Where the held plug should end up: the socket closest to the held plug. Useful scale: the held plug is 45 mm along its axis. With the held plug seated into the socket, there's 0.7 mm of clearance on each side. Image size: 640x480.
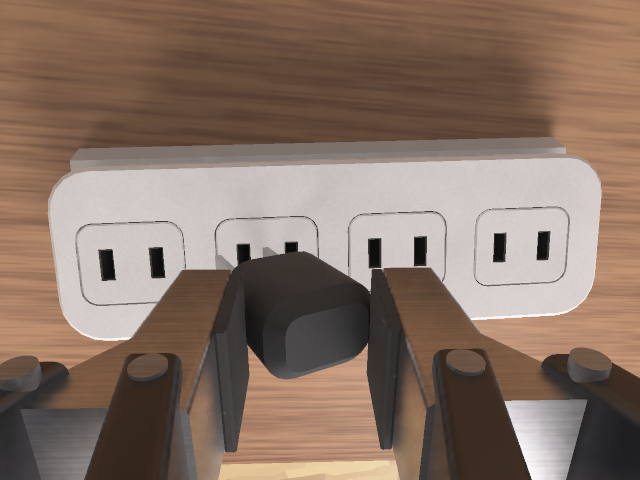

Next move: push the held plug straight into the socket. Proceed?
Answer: No. Tilt the held plug's back end 23.7 deg left and 5.8 deg up in the image, pivoting on its leading end. Shift the held plug 6.5 mm right. Then push it straight in.
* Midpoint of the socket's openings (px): (267, 257)
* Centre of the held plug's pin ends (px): (242, 262)
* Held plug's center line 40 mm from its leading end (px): (315, 325)
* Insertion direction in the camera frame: [-0.09, -0.18, 0.98]
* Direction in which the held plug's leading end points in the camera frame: [-0.48, -0.26, 0.84]
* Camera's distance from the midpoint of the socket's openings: 12.9 cm
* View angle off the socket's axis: 12.7 deg
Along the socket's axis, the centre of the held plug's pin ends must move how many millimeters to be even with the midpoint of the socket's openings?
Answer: Hard to tell when looking along the axis: roughly 0 to 9 mm. A side view would help.
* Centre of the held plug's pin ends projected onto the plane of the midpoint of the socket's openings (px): (243, 258)
